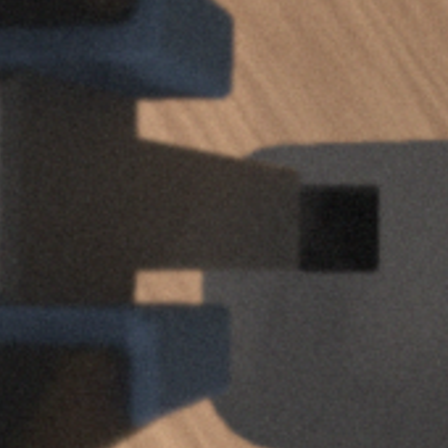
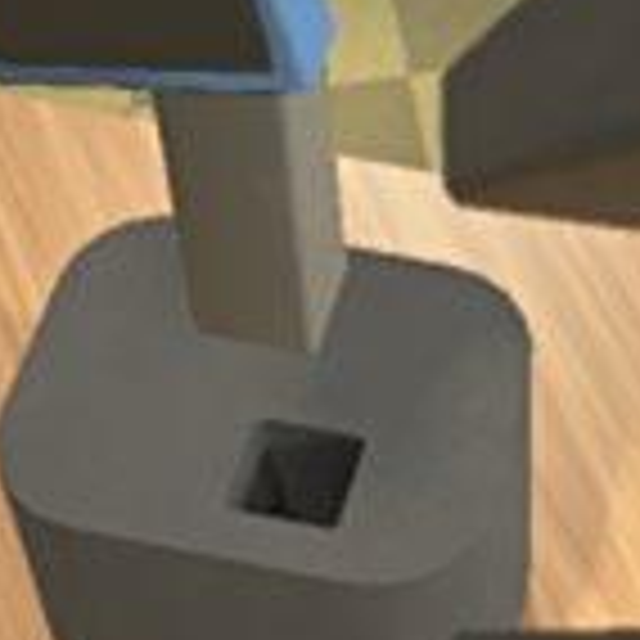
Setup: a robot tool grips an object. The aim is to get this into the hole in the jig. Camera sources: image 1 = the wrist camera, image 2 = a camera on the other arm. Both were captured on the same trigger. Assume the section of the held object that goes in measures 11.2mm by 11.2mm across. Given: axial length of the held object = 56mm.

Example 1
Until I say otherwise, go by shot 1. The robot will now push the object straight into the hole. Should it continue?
Yes. It's lined up and straight, so slide it straight in.
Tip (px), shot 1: (253, 219)
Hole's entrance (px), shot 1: (337, 228)
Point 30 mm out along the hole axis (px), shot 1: (240, 219)
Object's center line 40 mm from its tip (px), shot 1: (47, 201)
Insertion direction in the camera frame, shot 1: [0.36, 0.02, 0.93]
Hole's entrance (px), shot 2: (296, 472)
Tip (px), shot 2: (271, 297)
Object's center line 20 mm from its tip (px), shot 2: (249, 138)
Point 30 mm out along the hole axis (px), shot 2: (268, 272)
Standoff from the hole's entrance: 26.7 mm
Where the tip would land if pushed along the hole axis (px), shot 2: (296, 473)
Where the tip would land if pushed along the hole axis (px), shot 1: (337, 227)
